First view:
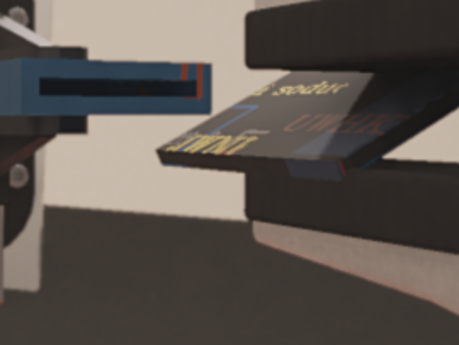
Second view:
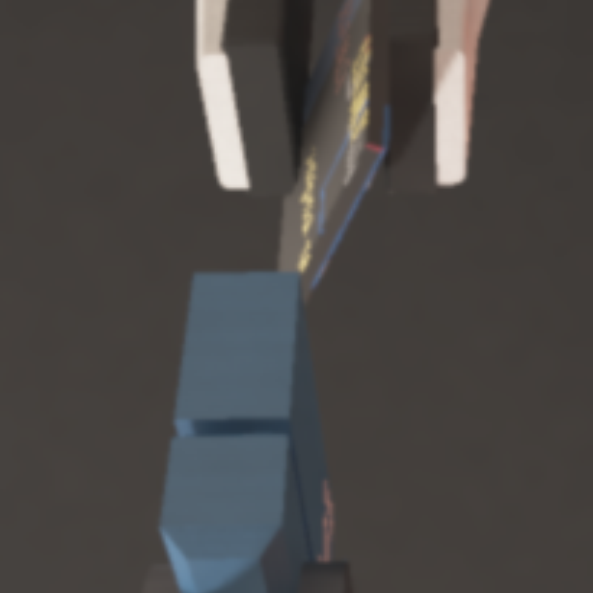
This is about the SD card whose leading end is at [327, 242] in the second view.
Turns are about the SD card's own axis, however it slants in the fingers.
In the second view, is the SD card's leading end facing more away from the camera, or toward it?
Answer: Toward
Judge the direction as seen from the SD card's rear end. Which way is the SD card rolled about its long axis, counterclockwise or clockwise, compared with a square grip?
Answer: Counterclockwise
